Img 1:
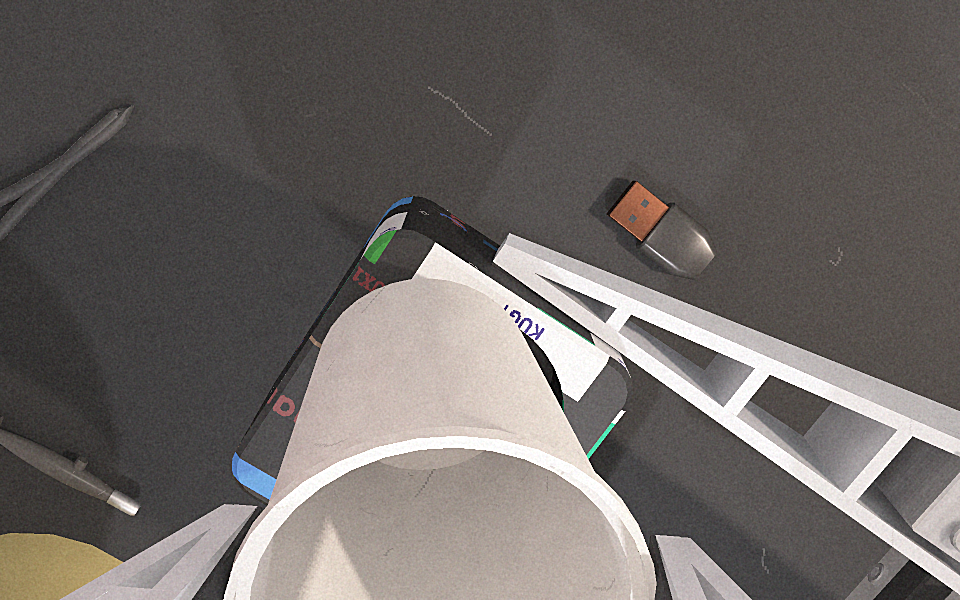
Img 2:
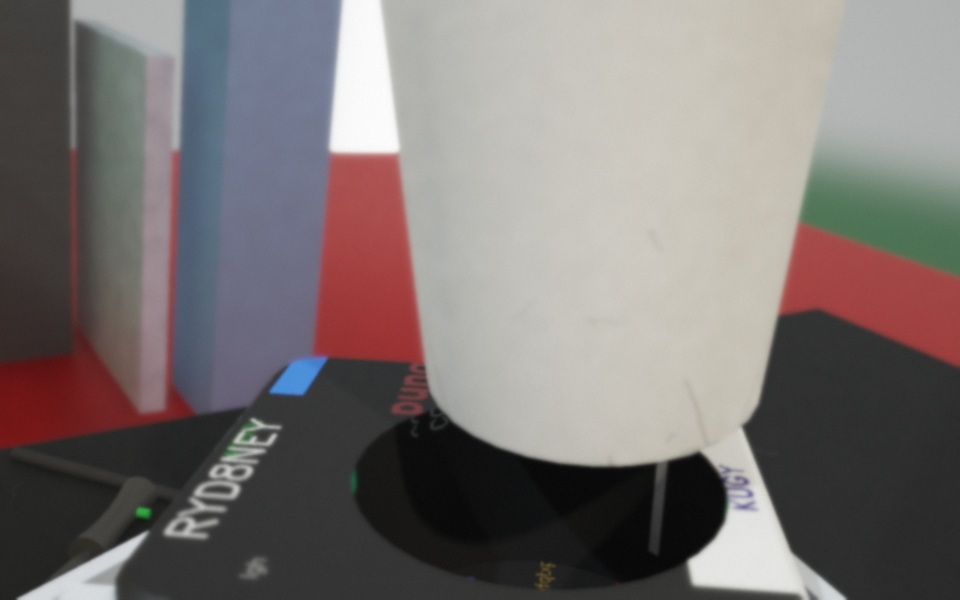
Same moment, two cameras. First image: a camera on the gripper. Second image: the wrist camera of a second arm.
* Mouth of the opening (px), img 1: (457,412)
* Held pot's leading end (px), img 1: (424,379)
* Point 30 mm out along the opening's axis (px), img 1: (453,492)
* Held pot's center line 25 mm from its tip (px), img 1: (431,457)
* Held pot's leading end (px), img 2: (590,368)
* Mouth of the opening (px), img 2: (538,475)
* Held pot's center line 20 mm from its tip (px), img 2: (597,196)
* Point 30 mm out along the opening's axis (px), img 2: (553,191)
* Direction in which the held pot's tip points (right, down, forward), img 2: [0.02, 0.90, 0.43]
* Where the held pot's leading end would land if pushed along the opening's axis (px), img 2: (586,435)
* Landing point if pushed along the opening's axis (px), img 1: (427,362)
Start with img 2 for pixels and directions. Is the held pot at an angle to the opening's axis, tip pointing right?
Yes
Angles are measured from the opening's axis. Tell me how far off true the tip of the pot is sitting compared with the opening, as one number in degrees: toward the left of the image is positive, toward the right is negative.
-2°
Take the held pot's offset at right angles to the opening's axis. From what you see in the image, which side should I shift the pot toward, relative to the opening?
The left
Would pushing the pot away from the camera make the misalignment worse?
Yes
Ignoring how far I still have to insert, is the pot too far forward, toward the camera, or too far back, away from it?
It's too far back.
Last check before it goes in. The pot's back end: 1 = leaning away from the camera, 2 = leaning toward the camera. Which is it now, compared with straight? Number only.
2
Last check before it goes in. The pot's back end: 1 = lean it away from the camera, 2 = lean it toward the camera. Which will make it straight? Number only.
1
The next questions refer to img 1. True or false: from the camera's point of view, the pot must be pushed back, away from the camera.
True
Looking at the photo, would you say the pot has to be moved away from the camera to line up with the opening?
Yes
